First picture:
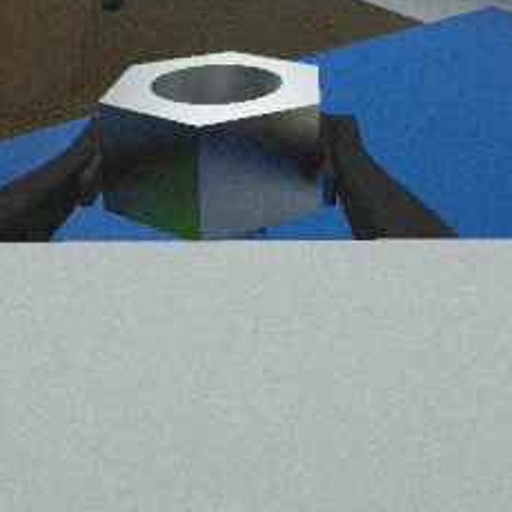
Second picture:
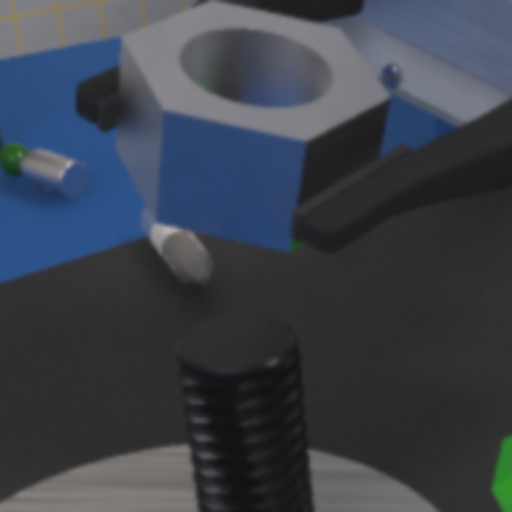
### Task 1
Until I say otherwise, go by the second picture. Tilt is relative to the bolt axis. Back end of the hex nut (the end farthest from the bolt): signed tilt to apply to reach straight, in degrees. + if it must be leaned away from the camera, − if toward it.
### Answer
10.8°

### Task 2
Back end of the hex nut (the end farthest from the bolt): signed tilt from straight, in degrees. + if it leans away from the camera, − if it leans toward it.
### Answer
-10.8°

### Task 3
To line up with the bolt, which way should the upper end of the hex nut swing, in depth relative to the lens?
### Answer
Away from the lens

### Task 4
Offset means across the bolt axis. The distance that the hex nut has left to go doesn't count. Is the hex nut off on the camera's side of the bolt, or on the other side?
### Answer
the camera's side

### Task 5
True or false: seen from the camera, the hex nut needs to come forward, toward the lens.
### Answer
False

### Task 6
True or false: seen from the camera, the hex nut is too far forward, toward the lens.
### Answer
True

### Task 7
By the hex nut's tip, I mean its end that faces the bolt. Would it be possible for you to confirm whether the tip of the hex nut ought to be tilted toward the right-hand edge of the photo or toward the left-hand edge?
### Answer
It ought to be tilted toward the right-hand edge.

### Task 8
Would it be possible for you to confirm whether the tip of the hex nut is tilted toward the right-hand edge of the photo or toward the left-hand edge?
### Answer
It is tilted toward the left-hand edge.

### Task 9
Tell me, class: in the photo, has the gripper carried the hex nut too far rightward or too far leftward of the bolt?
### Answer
It has carried it too far rightward.

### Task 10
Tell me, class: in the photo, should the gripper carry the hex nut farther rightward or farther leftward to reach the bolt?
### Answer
It should carry it farther leftward.

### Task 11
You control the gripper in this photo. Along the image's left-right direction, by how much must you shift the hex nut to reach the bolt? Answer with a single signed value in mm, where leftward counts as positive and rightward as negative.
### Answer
+4 mm
